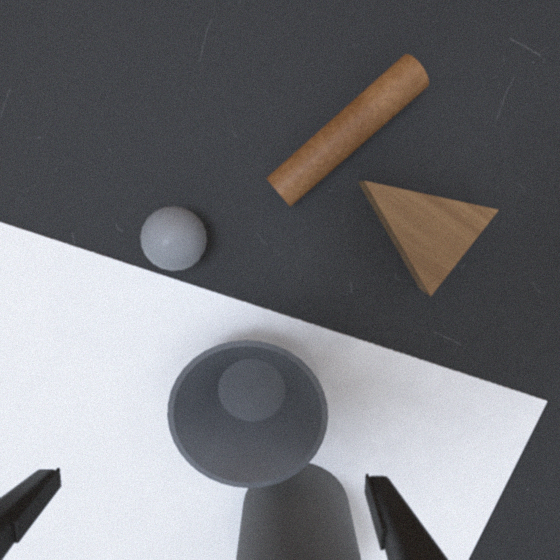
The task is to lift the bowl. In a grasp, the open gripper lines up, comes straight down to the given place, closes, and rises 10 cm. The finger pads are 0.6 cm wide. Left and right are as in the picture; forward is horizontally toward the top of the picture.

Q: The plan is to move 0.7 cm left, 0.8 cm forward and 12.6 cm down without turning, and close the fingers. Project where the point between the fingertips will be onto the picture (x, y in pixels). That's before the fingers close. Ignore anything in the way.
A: (235, 326)

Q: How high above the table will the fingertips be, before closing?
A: 1.6 cm

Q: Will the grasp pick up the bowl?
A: No.

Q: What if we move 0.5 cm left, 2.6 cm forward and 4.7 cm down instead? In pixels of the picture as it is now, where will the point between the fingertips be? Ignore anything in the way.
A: (216, 343)

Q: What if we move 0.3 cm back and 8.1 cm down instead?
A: (239, 376)

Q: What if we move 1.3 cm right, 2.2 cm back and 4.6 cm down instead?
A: (263, 454)

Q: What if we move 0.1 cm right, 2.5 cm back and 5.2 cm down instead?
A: (236, 452)

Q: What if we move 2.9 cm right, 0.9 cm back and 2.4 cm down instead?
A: (304, 458)

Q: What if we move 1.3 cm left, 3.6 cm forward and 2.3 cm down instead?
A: (182, 341)

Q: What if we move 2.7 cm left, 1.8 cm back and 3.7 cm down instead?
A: (160, 457)

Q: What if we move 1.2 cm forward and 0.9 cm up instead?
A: (206, 460)
